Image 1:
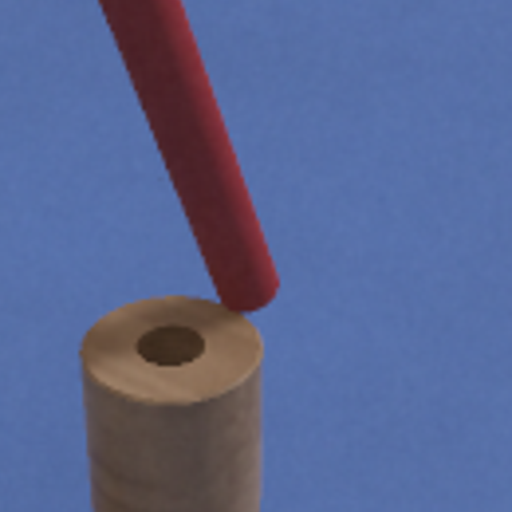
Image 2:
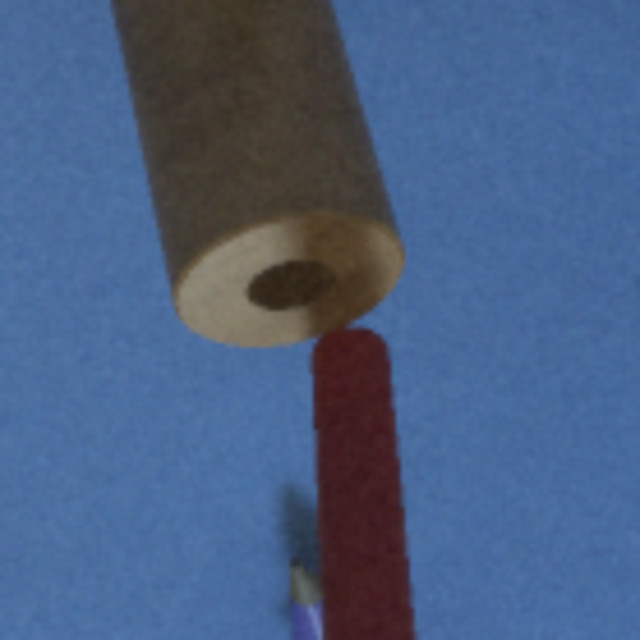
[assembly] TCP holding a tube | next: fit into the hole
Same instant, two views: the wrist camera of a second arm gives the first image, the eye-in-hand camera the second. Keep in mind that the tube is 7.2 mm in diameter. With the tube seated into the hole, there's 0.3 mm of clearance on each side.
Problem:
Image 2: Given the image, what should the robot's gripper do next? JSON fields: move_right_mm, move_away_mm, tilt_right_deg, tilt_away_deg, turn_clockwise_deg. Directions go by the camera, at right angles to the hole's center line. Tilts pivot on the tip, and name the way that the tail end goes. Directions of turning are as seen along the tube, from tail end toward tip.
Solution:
{"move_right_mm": -3.6, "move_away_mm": -12.1, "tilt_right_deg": 7, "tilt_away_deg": 21, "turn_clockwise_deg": 0}
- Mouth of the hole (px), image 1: (170, 345)
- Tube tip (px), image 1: (248, 288)
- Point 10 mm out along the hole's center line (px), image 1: (168, 270)
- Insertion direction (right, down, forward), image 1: [0.07, 0.73, 0.68]
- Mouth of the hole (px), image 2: (290, 285)
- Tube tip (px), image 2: (350, 356)
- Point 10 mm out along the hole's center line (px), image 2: (314, 382)
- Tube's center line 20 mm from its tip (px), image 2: (360, 509)
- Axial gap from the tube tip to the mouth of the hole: 1.5 mm
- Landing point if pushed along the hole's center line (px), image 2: (346, 342)
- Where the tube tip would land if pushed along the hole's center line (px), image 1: (248, 298)

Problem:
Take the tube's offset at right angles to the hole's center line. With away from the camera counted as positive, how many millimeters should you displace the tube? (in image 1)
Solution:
-8.9 mm
